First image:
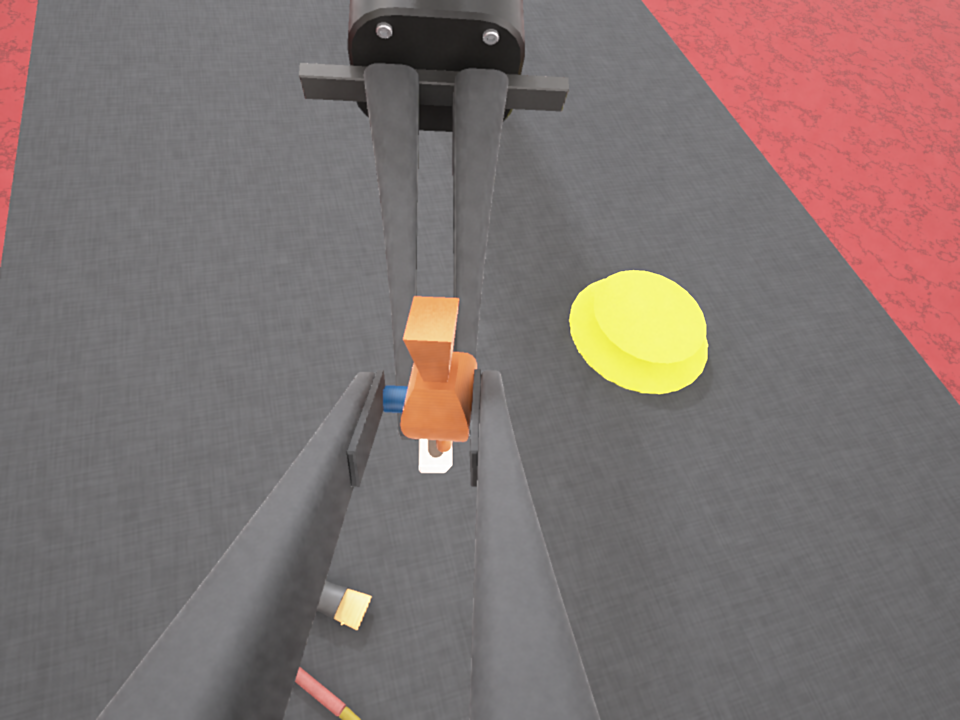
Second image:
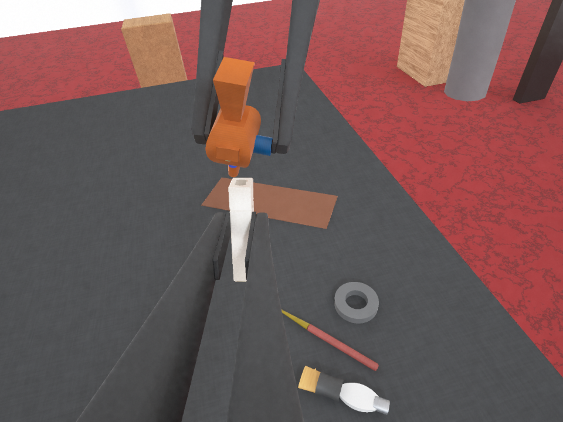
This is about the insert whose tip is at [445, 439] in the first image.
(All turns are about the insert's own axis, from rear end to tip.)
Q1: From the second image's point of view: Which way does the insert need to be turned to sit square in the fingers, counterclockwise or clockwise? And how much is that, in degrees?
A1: counterclockwise, 5°
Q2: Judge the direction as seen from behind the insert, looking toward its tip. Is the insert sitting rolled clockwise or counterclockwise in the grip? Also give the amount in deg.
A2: clockwise, 5°
